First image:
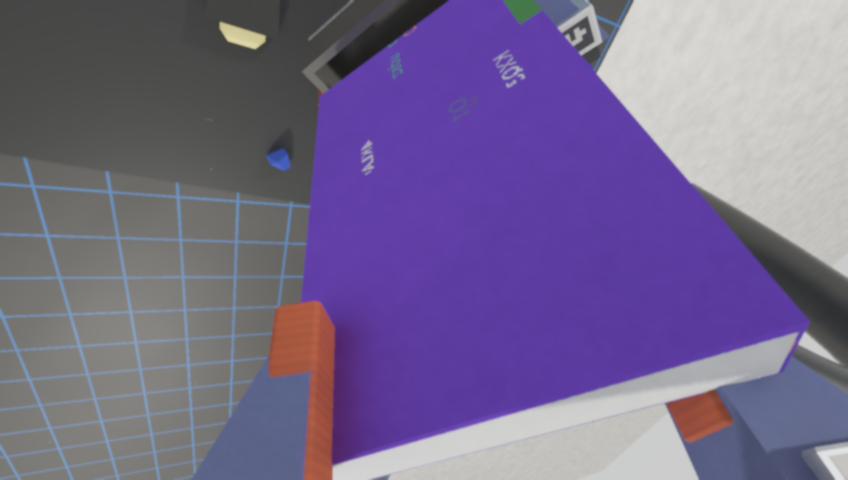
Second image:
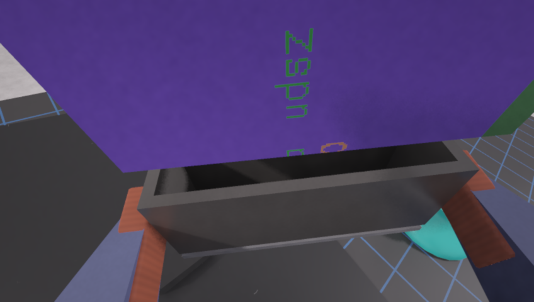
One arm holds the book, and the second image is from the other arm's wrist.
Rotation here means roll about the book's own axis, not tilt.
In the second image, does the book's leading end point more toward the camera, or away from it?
Away

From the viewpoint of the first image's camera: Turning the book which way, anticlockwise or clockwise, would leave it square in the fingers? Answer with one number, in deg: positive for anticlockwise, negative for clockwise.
-29

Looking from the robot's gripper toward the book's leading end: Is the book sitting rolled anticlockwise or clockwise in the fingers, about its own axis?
Anticlockwise

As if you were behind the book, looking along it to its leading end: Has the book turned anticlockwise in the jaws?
Yes

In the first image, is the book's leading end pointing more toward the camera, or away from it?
Away

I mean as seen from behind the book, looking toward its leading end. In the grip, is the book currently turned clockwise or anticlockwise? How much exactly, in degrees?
Anticlockwise, 29 deg
